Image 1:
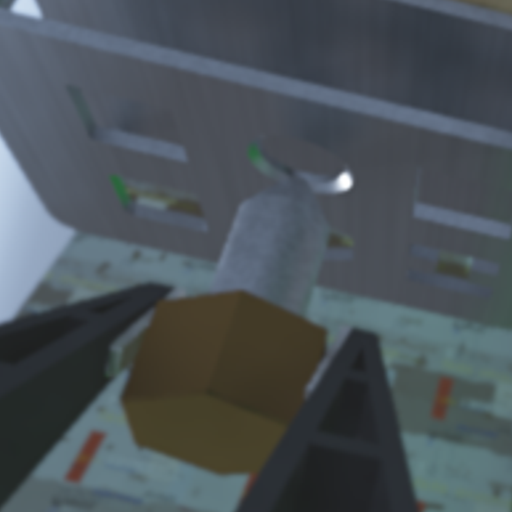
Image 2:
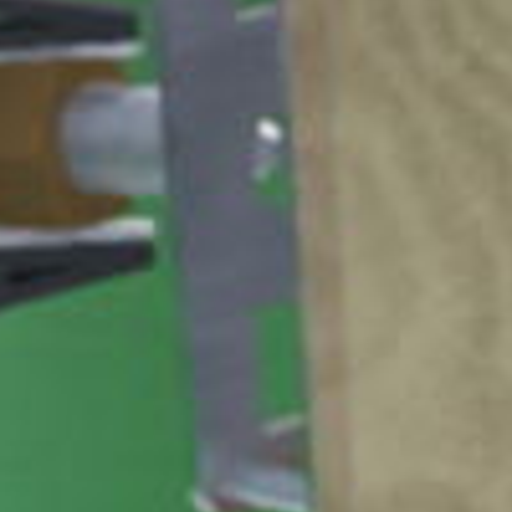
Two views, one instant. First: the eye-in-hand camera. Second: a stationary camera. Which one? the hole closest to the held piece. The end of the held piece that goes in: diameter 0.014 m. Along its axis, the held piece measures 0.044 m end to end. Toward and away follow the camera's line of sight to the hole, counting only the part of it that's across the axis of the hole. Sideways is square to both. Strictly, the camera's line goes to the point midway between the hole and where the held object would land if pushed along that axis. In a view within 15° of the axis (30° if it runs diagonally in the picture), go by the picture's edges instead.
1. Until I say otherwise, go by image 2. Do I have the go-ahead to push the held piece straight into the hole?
No. Swing the held piece's tail end 6.5 deg toward the top of the picture and 8.9 deg away from the viewer, pivoting on its tip. Shift the held piece 1 mm toward the bottom of the picture and 2 mm toward the viewer. Then push it straight in.

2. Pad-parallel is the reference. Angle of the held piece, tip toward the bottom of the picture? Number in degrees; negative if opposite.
-3.3
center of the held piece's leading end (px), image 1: (297,182)
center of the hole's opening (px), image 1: (299,165)
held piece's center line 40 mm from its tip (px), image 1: (223,409)
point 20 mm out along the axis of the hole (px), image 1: (259,278)
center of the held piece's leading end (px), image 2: (279,148)
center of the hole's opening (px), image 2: (278,152)
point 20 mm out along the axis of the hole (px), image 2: (165,130)
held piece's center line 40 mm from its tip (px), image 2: (21,134)
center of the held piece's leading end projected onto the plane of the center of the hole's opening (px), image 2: (290,150)
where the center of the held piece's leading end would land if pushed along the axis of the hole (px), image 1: (301,172)
